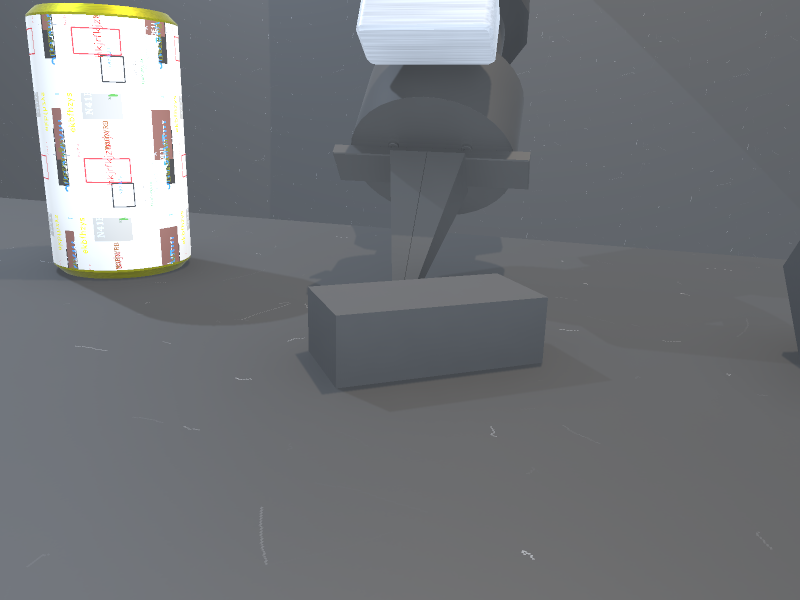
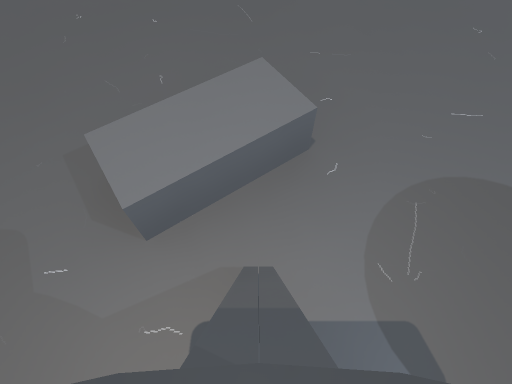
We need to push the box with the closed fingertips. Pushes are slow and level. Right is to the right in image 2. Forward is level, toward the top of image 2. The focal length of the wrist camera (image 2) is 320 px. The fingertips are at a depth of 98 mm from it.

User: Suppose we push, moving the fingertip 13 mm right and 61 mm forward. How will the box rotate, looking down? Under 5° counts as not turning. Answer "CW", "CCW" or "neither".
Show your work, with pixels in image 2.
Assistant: The push goes from (258, 272) to (289, 124).
In image 2, it goes mostly up.
The center of mass is at (208, 142). Projected to the push's height, it's at (209, 149).
The push's line passes right of the center of mass.
Pushing up, right of the center of mass, turns it counterclockwise.
Answer: CCW
